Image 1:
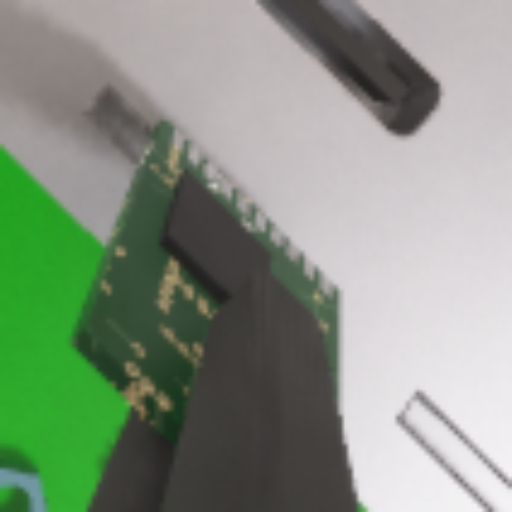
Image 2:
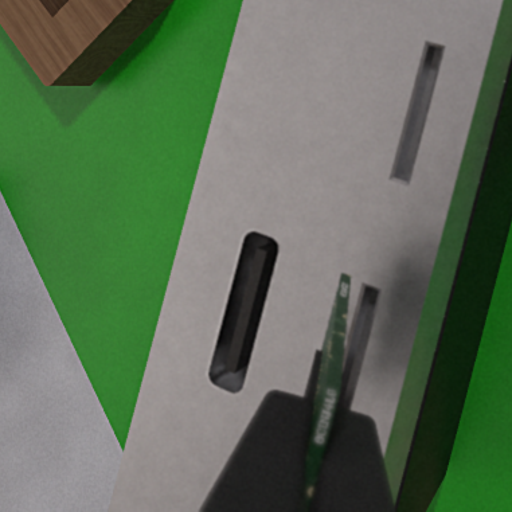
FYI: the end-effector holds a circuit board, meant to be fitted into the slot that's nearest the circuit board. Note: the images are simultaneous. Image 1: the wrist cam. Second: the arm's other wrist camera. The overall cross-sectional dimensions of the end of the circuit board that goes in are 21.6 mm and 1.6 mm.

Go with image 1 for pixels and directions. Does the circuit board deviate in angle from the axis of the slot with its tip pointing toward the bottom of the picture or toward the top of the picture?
up
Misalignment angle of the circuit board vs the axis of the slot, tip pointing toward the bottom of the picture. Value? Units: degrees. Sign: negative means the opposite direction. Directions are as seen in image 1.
-13
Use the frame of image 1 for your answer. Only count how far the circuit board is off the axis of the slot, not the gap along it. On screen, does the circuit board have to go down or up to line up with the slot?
Up
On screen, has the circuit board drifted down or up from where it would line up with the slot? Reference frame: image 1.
Down
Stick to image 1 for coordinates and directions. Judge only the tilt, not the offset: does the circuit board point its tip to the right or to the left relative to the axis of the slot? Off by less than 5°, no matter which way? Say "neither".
right
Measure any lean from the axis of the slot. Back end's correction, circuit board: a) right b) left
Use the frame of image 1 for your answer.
a
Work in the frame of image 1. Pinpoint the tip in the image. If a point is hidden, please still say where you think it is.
[245, 208]
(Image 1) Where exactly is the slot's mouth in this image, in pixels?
[183, 185]
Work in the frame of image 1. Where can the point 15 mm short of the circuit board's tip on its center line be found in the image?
[235, 274]
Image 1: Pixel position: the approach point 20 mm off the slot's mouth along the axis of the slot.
[211, 207]
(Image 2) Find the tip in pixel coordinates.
[328, 342]
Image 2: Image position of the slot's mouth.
[353, 356]
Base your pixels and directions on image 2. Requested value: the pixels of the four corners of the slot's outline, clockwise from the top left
[364, 286], [378, 291], [342, 426], [329, 420]
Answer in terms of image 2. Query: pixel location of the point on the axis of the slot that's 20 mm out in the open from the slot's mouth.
[308, 395]
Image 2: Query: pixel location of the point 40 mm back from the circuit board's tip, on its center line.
[308, 472]
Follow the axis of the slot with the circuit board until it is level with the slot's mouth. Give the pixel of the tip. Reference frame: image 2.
[348, 326]
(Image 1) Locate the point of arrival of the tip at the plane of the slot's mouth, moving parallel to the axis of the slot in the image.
[230, 198]
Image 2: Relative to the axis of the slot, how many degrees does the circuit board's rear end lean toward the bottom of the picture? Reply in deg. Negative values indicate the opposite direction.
4
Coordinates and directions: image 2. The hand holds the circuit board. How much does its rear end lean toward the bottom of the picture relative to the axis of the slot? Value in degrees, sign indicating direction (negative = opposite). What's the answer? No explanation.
4
